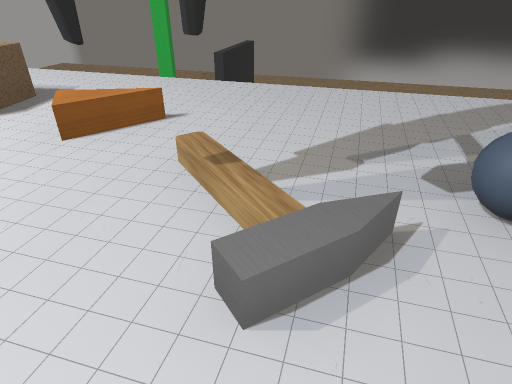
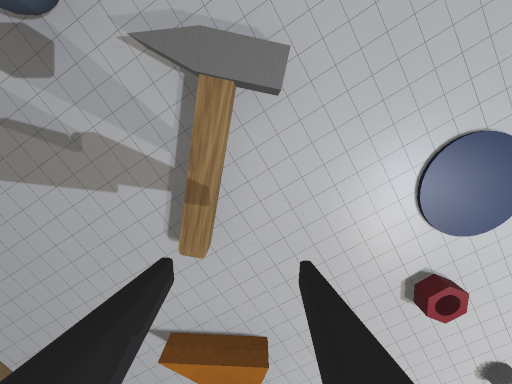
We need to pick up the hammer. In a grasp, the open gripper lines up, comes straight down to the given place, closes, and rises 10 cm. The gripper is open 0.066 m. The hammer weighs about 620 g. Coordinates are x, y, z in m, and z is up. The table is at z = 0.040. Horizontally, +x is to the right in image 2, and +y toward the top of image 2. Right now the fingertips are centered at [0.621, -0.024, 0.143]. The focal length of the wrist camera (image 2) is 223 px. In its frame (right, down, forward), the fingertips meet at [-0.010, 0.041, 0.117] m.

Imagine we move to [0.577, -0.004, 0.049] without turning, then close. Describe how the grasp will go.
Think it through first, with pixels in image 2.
Open fingertips: [160, 188] and [233, 189]
Their height above the table: 0.009 m
Way in: clear.
The fingers overlap it by 0.013 m from their tips.
Width at the pads: 0.029 m
Once gripped, the pads press on it about 15° from head-on.
Weight: about 620 g
Center of mass: [224, 71], 0.098 m horizontally from the middle of where it's gripped
That's more twist than the pads can resist.
Answer: It swings in the fingers, since they grip too far from its center of mass.
